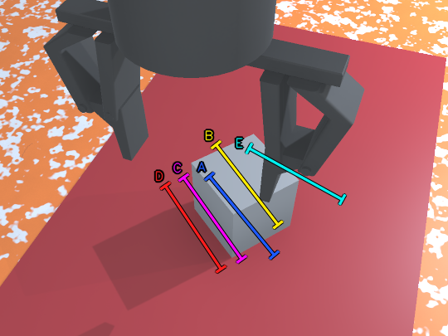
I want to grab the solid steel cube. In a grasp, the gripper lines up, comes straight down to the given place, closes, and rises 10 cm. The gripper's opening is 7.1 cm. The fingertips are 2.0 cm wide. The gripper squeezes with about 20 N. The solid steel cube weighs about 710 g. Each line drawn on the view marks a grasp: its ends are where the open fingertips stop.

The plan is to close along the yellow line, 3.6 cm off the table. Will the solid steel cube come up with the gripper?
Yes
